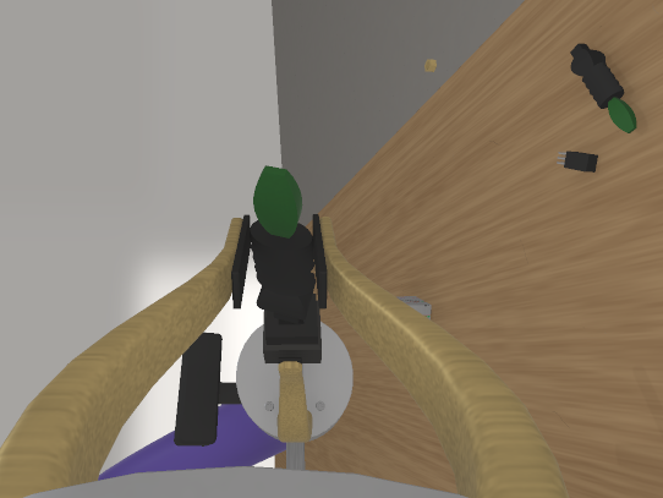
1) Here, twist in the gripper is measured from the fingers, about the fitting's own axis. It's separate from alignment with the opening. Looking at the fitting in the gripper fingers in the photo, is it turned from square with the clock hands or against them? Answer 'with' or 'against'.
with
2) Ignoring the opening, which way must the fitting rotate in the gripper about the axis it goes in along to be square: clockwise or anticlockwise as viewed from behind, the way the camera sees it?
anticlockwise
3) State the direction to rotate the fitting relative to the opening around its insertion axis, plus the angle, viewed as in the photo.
counterclockwise, 16°
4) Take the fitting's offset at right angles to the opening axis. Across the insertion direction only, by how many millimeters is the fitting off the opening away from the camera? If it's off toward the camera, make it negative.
-8.0 mm
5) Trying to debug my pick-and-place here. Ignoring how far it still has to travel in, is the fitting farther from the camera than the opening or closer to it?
Closer
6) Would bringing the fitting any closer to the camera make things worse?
Yes
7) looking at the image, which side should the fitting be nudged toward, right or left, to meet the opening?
right
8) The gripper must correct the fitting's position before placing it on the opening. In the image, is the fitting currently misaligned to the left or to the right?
To the left
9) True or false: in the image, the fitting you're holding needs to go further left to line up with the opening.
False
